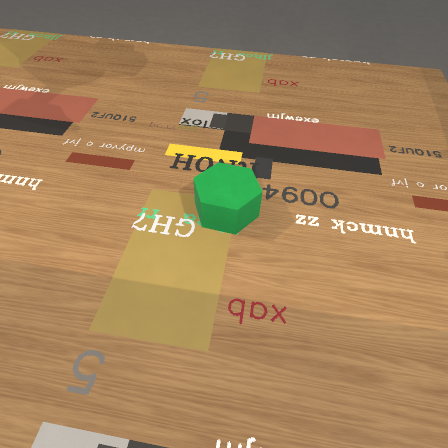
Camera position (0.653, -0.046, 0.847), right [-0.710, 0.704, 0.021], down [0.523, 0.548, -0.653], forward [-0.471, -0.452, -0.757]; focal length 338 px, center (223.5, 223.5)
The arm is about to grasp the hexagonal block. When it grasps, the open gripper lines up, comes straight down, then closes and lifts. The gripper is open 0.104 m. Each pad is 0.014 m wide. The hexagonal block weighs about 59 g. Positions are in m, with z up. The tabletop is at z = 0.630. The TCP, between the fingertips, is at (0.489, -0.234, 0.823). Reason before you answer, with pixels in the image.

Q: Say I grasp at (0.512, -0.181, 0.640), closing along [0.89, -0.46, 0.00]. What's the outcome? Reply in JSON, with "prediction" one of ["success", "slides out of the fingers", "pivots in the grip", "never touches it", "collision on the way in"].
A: Open fingertips: (163, 221) and (281, 196)
Their height above the table: 0.010 m
Way in: clear.
The fingers overlap it by 0.019 m from their tips.
Width at the pads: 0.050 m
Once gripped, the pads press on it head-on.
Weight: about 59 g
Center of mass: (226, 197), 0.008 m horizontally from the middle of where it's gripped
The pads can hold that.
Answer: {"prediction": "success"}
